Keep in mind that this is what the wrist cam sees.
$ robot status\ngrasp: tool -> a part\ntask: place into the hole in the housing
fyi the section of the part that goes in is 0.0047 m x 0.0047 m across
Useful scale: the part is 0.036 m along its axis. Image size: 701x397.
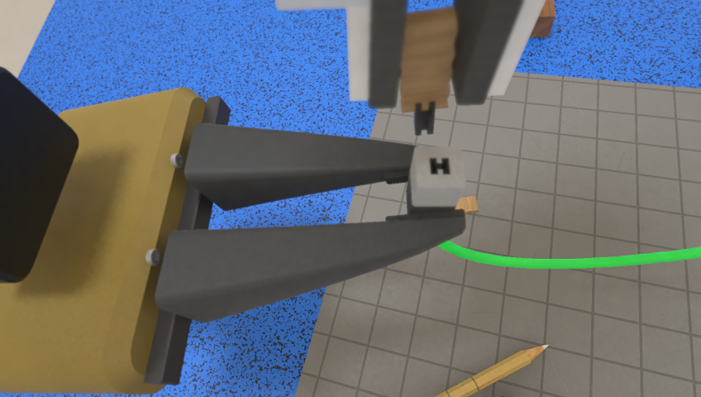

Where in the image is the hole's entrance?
[439, 166]
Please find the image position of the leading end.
[423, 127]
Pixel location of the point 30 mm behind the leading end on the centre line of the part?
[426, 42]
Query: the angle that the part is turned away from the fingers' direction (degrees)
8°
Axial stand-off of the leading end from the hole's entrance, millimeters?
3.2 mm
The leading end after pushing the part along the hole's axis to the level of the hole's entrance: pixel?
[421, 134]
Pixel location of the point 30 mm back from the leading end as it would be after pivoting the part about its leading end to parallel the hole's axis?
[443, 36]
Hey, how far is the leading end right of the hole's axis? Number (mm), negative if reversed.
-6.7
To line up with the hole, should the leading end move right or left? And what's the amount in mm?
Right, 6.7 mm
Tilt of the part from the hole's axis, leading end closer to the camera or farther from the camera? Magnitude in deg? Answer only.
Farther, 4°
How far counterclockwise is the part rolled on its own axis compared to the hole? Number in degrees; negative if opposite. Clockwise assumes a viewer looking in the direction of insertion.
3
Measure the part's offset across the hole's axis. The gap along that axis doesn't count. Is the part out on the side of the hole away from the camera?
Yes
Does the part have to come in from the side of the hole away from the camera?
Yes
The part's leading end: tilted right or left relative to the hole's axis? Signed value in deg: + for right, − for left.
6
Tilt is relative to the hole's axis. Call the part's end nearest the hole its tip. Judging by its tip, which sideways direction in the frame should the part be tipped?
Left
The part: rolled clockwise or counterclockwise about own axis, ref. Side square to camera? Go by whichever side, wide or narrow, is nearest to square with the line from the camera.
Counterclockwise
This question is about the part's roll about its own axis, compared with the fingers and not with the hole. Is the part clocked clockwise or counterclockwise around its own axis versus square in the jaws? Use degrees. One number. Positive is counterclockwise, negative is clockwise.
0
